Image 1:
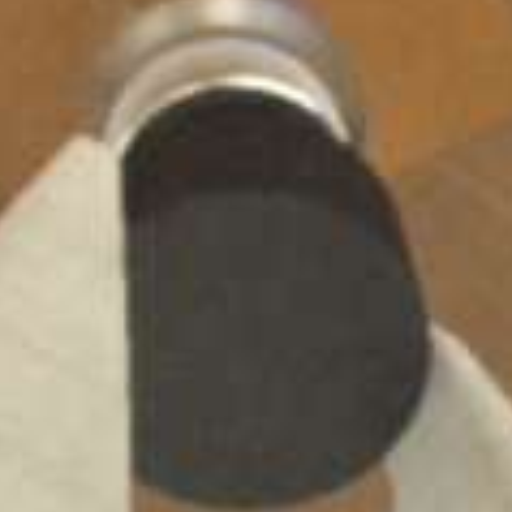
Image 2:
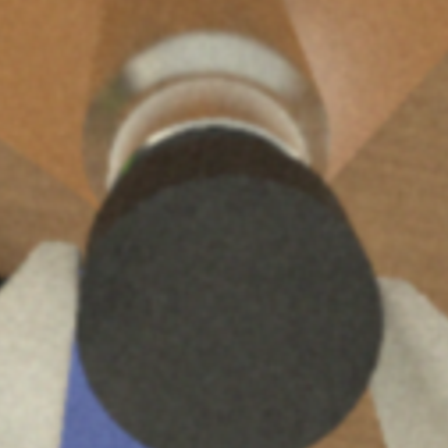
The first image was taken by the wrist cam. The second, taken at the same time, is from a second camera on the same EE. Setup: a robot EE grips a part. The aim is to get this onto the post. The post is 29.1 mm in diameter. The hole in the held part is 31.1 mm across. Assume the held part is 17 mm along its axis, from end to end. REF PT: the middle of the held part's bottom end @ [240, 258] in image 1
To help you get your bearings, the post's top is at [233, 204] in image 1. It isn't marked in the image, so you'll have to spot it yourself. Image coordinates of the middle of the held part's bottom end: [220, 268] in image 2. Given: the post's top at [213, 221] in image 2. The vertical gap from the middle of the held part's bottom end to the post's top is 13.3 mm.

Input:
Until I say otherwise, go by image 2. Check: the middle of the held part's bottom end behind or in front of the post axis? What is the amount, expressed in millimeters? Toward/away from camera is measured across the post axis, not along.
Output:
0.4 mm in front
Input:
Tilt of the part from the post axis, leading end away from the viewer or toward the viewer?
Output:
away
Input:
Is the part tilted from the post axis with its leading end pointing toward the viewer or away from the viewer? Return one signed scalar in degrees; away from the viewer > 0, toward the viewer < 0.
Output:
7
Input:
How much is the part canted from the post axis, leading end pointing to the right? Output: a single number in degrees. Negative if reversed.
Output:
-1
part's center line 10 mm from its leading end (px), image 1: [243, 315]
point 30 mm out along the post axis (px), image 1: [259, 335]
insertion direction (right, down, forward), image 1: [-0.03, -0.18, 0.98]
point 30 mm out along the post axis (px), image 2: [226, 347]
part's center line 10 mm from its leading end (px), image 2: [225, 301]
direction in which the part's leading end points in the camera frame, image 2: [0.00, -0.14, 0.99]
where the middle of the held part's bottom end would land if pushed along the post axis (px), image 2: [215, 218]
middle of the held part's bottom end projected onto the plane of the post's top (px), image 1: [230, 207]
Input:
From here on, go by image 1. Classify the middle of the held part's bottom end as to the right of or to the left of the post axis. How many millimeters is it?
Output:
0.4 mm left
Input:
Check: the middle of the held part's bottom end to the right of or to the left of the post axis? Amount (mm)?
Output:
0.4 mm left
